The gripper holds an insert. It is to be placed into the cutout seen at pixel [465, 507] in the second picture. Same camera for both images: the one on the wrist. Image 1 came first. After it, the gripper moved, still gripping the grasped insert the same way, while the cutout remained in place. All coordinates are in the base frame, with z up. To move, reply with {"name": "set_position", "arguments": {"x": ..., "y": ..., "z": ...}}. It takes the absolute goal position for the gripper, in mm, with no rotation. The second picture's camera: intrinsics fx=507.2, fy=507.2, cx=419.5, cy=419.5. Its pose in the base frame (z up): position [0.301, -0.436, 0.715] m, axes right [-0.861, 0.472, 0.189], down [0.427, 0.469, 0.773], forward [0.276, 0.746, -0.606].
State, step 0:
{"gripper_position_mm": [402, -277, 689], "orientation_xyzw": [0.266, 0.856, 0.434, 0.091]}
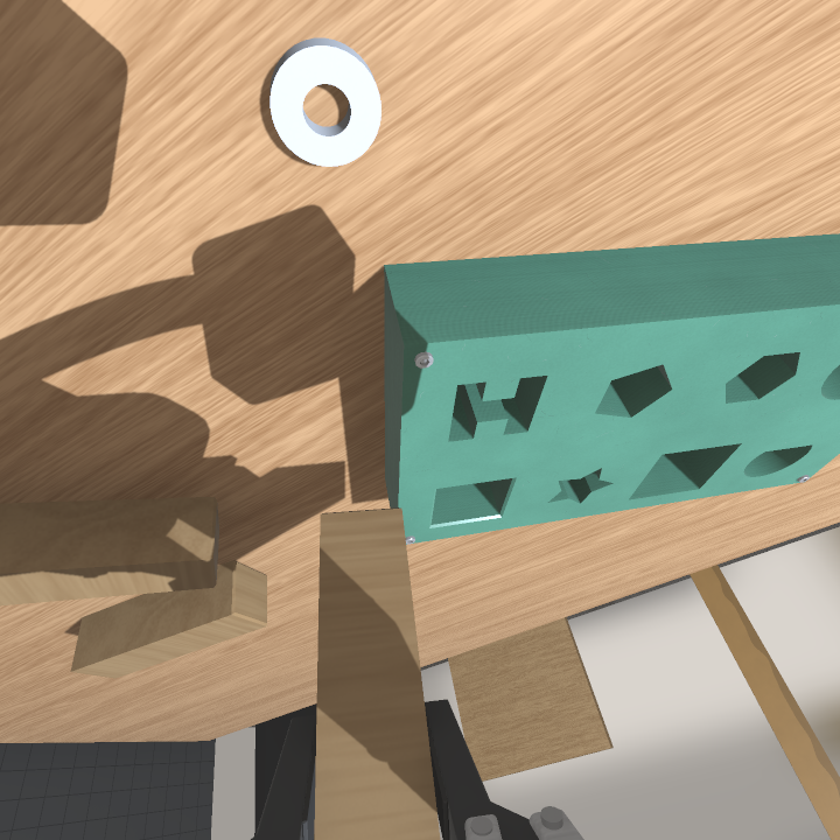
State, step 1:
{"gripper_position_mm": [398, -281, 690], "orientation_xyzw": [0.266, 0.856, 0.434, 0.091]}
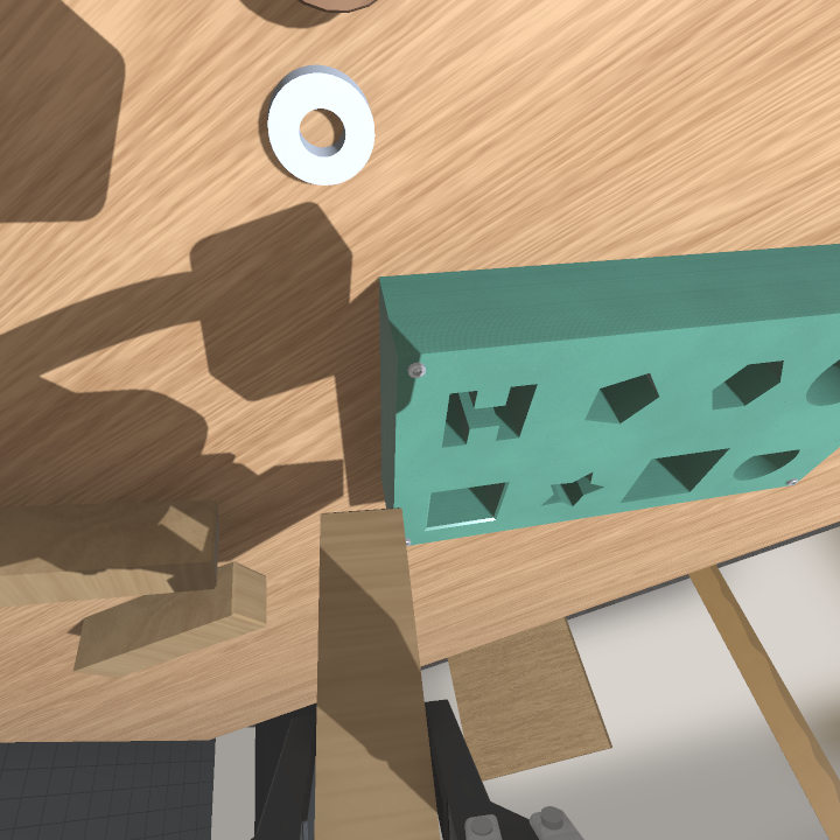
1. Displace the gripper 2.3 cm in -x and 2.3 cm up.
{"name": "set_position", "arguments": {"x": 375, "y": -281, "z": 713}}

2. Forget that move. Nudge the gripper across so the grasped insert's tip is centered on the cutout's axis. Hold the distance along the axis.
{"name": "set_position", "arguments": {"x": 362, "y": -257, "z": 690}}

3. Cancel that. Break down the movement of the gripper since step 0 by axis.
[-4, -4, 1]
